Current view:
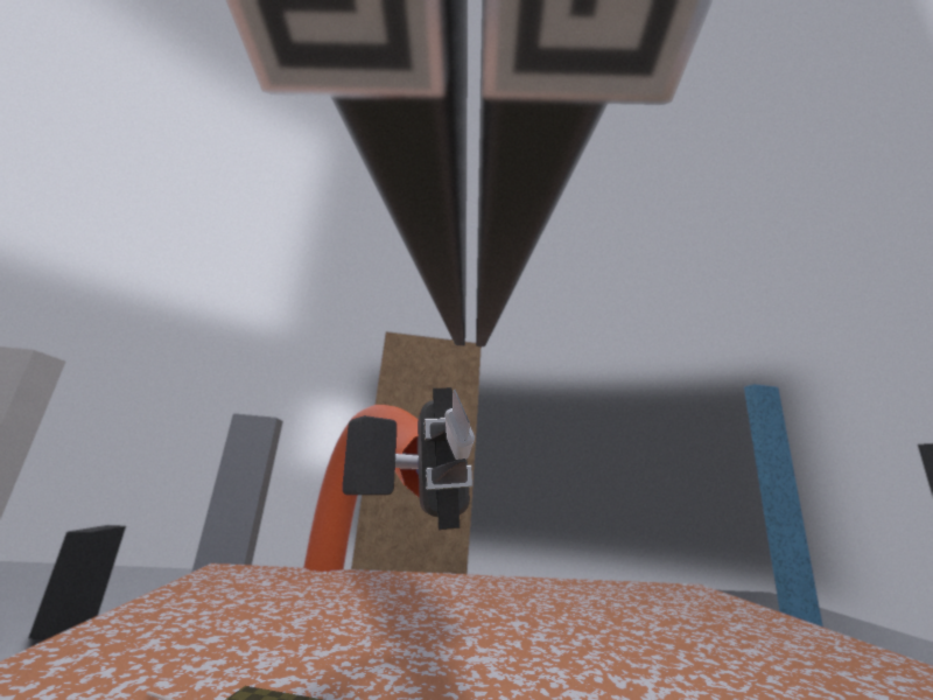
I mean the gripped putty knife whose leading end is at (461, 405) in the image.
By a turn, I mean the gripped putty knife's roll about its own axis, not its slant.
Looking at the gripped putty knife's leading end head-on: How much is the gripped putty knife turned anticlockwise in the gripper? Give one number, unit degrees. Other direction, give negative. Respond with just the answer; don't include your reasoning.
20

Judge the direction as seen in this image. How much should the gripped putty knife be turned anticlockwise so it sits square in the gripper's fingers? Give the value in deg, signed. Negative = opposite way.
-20

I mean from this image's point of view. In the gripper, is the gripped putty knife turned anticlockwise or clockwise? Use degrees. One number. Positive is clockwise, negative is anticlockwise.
-20

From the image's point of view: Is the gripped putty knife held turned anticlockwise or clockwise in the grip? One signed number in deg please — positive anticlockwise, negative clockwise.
20
